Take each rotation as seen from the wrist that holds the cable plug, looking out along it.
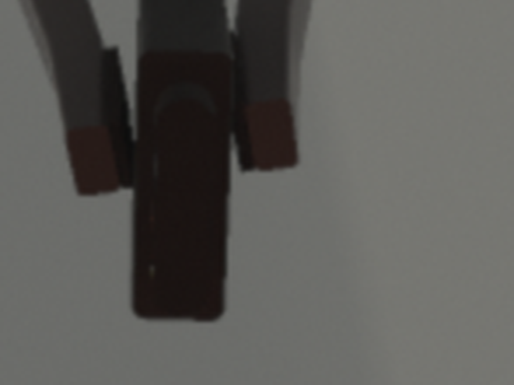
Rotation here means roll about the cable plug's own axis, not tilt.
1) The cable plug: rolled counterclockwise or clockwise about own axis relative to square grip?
Counterclockwise
